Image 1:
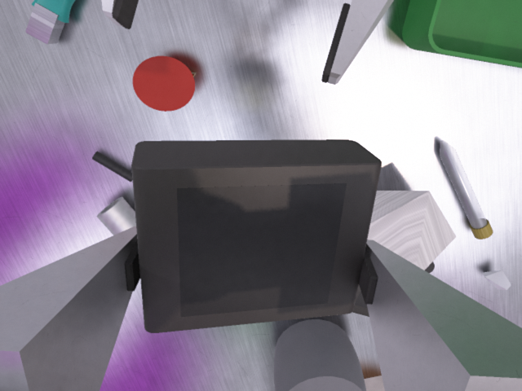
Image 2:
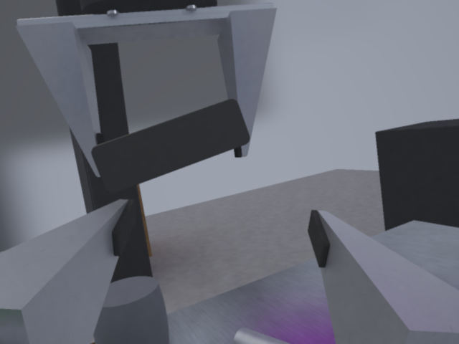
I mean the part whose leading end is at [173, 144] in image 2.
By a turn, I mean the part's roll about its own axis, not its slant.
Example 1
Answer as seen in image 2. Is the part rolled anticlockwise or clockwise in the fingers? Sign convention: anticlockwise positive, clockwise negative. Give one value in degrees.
12

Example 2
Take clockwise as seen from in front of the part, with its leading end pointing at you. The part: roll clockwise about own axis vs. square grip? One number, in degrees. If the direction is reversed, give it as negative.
-12

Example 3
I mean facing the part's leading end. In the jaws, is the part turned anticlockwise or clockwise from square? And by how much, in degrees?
12 degrees anticlockwise
